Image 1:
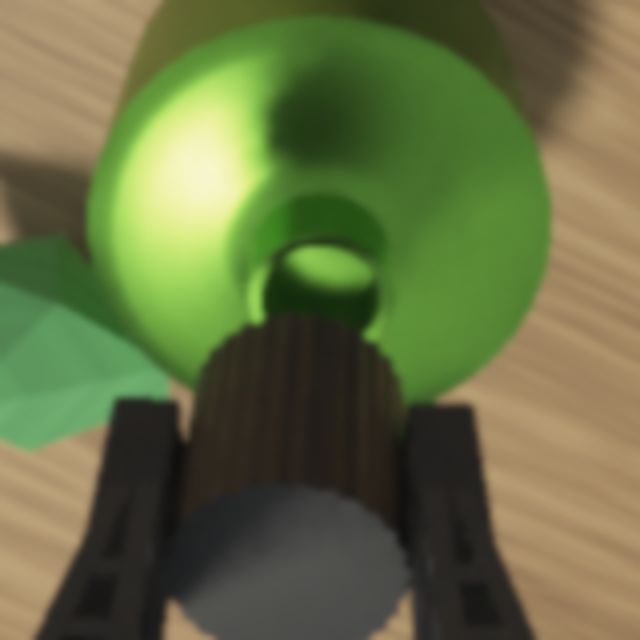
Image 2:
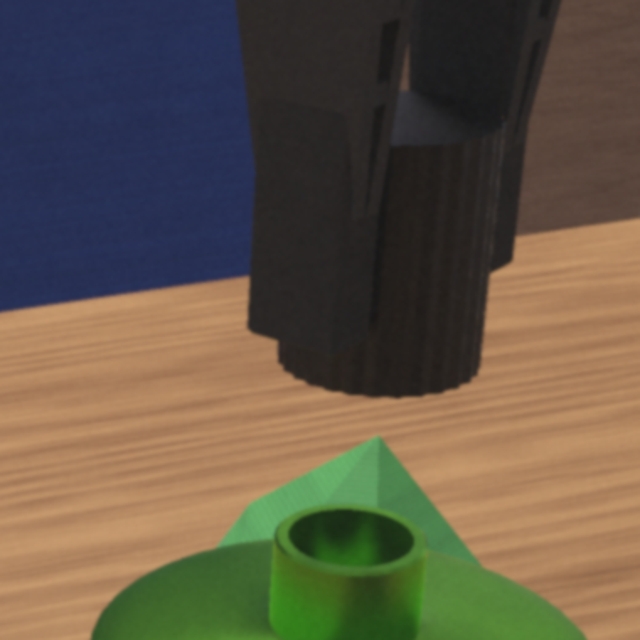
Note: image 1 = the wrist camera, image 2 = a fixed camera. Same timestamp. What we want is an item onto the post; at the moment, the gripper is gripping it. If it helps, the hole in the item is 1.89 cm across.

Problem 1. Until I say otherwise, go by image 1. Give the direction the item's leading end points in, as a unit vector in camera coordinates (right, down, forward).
[0.01, -0.42, 0.91]

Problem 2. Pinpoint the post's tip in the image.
[319, 300]

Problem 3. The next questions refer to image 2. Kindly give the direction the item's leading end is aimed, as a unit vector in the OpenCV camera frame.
[0.02, 0.89, 0.45]

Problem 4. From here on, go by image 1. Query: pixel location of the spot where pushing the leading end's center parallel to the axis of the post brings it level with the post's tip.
[301, 298]

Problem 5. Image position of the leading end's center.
[299, 401]

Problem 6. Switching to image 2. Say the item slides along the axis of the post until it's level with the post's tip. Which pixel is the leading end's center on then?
[363, 531]

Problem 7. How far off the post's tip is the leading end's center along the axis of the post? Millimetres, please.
22 mm

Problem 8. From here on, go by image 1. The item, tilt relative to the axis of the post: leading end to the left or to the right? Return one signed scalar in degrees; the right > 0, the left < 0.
2

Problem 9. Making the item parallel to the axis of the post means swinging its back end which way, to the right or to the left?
right

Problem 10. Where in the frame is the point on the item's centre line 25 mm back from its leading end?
[287, 551]

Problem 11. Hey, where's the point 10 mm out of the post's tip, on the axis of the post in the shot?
[319, 344]

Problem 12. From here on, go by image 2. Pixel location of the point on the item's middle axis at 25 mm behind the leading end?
[394, 150]

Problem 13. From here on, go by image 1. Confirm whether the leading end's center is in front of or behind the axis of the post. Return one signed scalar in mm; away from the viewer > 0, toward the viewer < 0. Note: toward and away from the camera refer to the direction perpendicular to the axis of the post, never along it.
0

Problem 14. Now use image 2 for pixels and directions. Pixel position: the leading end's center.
[377, 360]

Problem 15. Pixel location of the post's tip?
[350, 537]
